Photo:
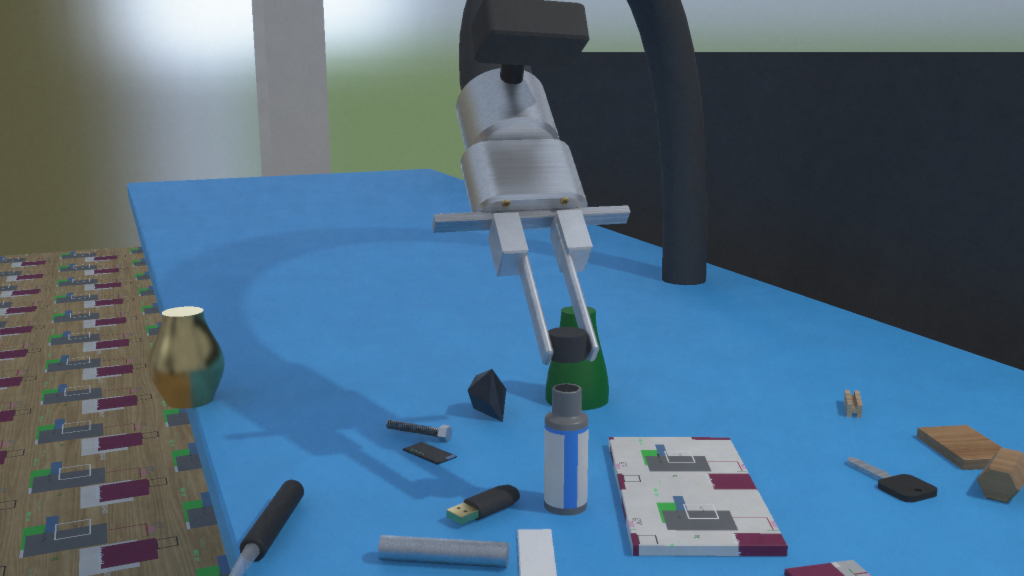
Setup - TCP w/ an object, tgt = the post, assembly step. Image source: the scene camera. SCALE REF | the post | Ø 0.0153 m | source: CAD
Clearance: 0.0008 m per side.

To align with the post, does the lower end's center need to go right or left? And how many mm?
0 mm

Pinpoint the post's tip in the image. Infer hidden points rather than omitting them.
(566, 388)

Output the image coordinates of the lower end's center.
(567, 357)

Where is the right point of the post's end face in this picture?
(581, 388)

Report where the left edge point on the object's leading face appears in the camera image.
(547, 357)

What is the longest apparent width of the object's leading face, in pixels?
39 px

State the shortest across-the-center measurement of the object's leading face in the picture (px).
12 px

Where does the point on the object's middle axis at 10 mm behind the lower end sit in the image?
(567, 338)

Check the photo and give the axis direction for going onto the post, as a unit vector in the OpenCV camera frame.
[0.00, 0.97, 0.23]

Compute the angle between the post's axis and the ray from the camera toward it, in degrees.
71°

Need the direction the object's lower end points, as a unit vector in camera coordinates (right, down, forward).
[0.00, 0.97, 0.23]

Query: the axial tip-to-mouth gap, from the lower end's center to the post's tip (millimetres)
17 mm

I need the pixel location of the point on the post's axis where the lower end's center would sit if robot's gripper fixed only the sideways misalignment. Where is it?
(567, 357)

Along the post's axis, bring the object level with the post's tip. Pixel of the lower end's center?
(566, 387)

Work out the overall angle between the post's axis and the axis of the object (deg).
0°
